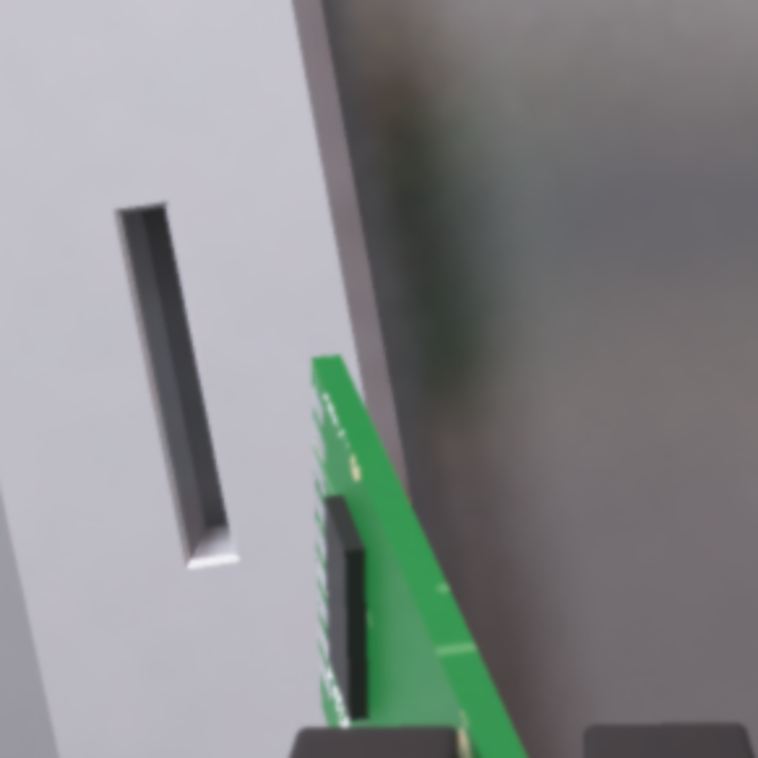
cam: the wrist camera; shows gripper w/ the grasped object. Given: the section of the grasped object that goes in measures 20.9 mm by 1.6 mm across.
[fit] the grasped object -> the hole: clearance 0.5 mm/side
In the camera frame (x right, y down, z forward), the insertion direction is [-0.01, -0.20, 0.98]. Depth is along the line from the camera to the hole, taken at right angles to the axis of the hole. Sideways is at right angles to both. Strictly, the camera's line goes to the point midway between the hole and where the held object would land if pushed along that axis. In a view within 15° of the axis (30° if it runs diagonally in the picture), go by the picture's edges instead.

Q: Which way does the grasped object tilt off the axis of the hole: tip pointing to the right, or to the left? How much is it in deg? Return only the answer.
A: left, 16°

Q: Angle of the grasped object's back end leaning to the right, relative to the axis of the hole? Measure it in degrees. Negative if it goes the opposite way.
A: +16

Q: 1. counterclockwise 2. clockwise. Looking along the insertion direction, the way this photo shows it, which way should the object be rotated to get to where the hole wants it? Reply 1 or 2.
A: 1

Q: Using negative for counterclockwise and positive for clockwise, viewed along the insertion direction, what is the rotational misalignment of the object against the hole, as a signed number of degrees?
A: +9°

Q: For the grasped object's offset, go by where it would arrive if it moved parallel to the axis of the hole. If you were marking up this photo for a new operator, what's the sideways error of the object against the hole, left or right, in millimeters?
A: Right, 11.2 mm

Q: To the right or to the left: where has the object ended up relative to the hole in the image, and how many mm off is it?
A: To the right, 11.2 mm

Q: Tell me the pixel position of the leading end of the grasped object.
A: (330, 532)

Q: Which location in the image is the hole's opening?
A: (177, 388)

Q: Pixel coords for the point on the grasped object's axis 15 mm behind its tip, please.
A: (380, 667)

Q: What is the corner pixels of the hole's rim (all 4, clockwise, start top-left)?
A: (119, 214), (164, 207), (233, 556), (190, 562)

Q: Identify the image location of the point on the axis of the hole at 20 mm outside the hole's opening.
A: (111, 502)

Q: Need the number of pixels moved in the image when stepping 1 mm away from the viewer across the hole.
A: 15.9

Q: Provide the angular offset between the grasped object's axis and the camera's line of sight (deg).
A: 28°

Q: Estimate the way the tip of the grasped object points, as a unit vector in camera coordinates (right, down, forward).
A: [-0.27, -0.29, 0.92]

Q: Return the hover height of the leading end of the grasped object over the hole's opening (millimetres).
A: 12.9 mm

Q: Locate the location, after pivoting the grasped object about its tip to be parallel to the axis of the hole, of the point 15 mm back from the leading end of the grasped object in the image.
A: (298, 644)

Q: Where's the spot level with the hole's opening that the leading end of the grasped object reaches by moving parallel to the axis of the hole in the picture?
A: (351, 455)
